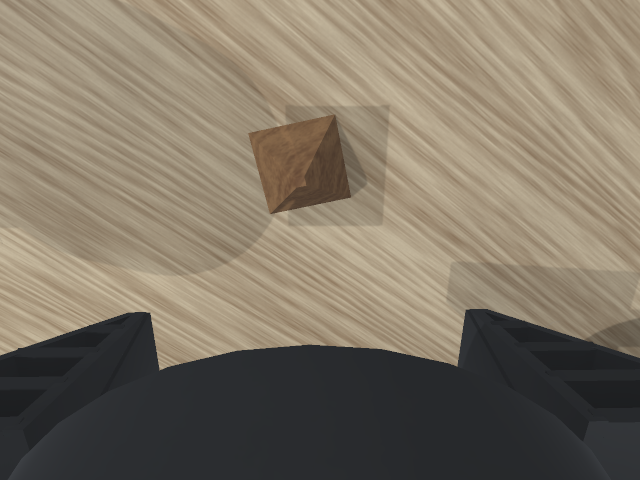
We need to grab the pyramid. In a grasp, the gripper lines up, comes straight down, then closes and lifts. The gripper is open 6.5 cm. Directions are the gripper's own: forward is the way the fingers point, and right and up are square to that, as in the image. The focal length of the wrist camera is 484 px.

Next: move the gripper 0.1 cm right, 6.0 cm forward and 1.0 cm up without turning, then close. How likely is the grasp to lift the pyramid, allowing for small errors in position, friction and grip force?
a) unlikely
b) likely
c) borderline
a
